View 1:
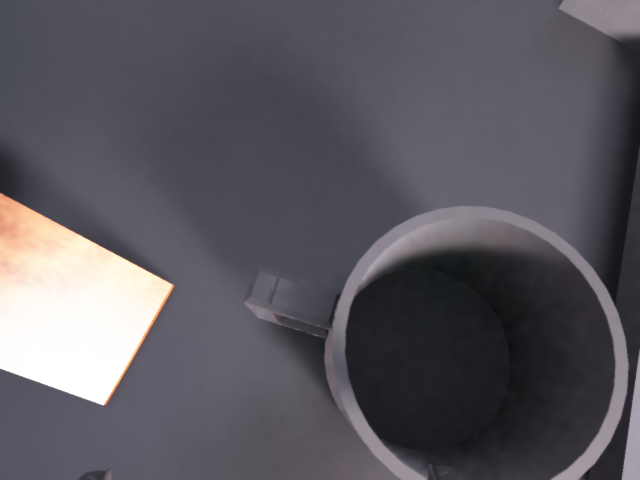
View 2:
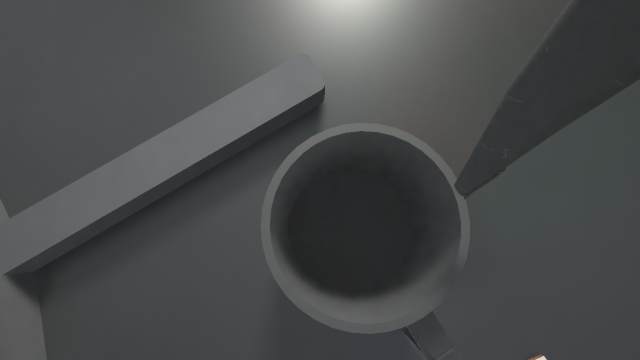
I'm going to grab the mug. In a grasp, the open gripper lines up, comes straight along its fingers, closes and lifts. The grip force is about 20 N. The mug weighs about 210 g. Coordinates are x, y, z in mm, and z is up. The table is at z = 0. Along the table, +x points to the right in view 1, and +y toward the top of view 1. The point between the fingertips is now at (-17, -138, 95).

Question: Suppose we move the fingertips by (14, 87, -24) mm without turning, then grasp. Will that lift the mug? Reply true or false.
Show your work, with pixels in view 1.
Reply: Open fingertips: (214, 164) and (441, 164)
Their height above the table: 71 mm
Way in: clear.
Between the pads: nothing. They close 8 mm to the side of it.
Answer: false

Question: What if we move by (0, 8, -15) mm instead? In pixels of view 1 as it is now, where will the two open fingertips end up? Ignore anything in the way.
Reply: (136, 433) and (413, 430)

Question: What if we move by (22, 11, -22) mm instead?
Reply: (228, 419) and (488, 416)
